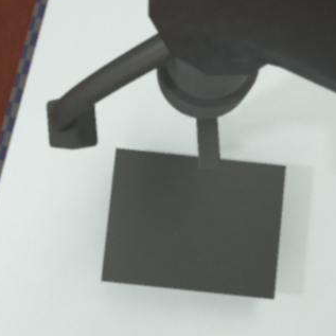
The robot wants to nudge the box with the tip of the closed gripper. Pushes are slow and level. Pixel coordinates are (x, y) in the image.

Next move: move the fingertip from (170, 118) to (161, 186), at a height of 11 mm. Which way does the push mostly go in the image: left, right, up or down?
down

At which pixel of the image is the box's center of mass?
(192, 222)

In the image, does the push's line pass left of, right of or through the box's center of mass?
Left of it

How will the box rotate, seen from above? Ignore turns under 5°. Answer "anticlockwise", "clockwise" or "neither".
anticlockwise
